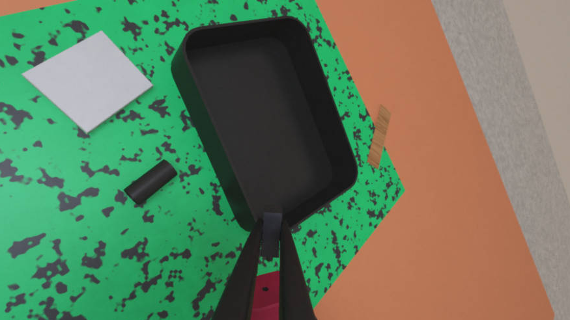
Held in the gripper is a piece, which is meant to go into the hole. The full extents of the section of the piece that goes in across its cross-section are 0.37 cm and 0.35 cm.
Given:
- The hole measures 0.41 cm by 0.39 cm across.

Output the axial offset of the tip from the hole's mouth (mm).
24.4 mm

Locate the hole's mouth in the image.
[265, 289]

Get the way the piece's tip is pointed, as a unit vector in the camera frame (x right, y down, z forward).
[-0.08, 0.97, 0.24]

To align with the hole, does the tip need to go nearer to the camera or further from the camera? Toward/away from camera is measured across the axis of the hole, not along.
further

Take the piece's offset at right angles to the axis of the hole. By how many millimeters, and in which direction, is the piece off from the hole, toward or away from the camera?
6.4 mm toward the camera

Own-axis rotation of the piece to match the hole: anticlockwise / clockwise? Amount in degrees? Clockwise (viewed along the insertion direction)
Can't tell exactly from this view: probably between 16° clockwise and 37° anticlockwise. I'd look again from closer, or from another side.

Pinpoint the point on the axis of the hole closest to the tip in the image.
[268, 253]

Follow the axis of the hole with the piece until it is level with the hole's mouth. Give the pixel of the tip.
[266, 297]

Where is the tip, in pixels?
[269, 259]

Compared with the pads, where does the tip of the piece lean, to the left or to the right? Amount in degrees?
0°

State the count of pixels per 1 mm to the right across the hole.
1.7
